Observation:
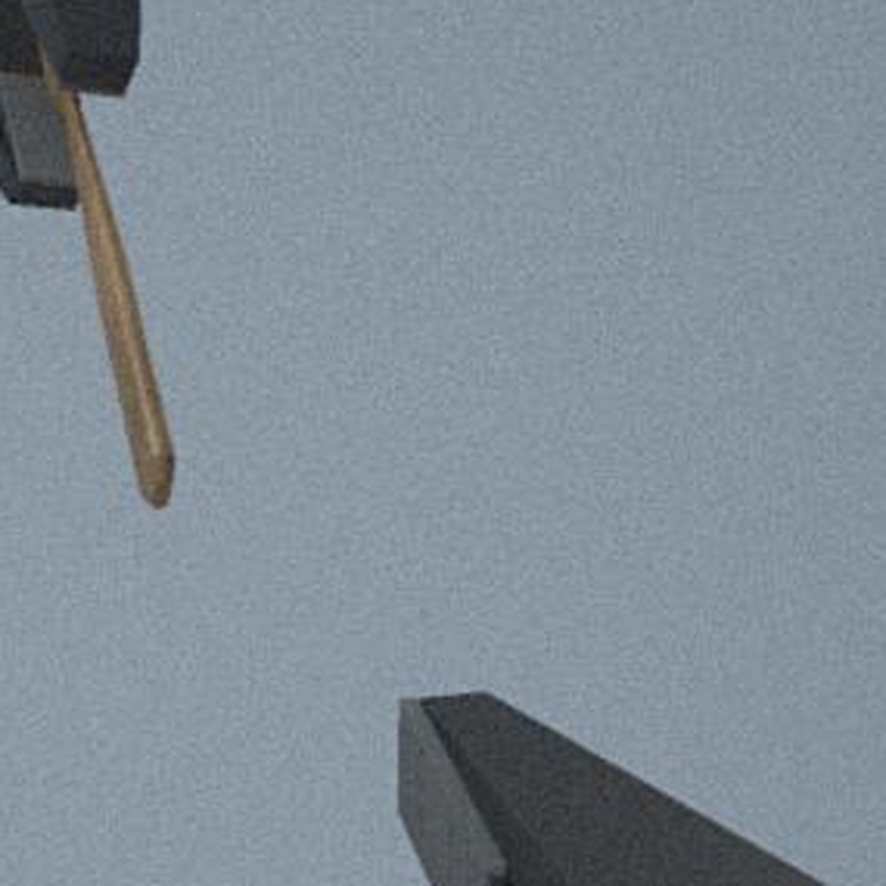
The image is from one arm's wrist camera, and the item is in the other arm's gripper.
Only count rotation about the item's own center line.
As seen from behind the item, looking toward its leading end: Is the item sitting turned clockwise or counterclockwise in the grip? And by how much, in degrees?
Clockwise, 14°

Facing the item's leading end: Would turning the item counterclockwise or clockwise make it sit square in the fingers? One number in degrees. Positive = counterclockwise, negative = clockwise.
-14

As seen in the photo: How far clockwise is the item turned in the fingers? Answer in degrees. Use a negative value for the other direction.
-14
